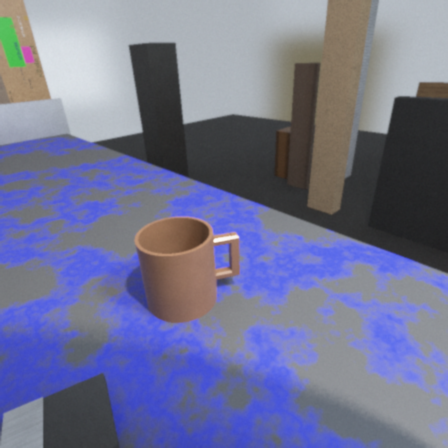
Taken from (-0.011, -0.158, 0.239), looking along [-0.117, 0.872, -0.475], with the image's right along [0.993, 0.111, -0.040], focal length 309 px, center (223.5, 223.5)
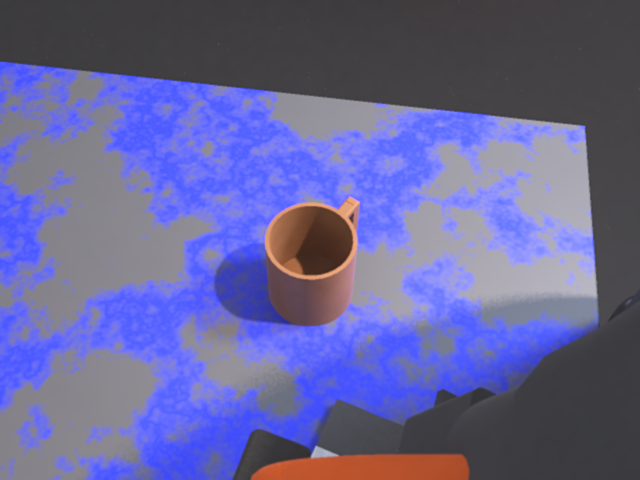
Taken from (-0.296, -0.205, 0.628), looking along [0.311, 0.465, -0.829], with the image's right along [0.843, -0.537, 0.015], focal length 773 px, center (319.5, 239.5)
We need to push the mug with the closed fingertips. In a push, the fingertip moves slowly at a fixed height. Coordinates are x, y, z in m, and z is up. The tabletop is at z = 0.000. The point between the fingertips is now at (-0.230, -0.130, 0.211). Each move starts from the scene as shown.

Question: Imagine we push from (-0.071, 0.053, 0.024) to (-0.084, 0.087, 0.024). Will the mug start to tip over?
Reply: No.

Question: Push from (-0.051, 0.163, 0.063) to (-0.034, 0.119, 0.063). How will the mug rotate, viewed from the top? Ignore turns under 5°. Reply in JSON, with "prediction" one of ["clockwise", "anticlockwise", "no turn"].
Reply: {"prediction": "clockwise"}

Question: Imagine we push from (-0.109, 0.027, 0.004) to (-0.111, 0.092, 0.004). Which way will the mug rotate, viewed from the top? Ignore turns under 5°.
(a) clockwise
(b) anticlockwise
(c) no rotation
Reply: a

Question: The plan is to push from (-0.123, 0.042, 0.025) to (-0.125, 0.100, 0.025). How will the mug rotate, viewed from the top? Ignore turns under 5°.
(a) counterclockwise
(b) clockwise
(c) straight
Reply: b
